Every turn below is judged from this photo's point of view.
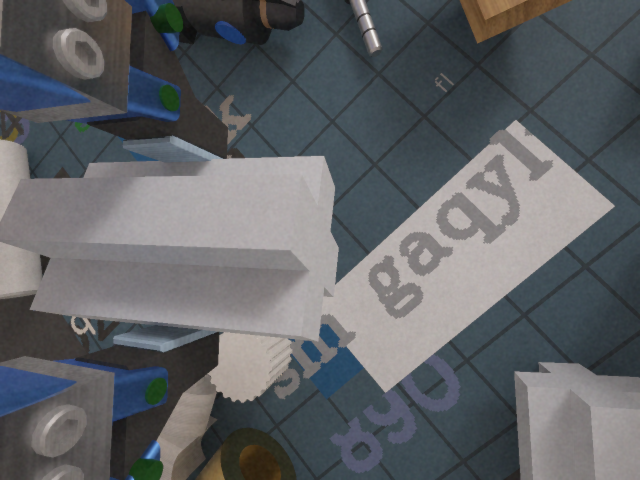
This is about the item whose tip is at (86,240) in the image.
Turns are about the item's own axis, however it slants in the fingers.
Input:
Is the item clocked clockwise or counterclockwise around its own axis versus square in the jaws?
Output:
Clockwise
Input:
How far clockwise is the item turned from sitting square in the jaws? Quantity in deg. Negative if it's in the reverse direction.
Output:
+19
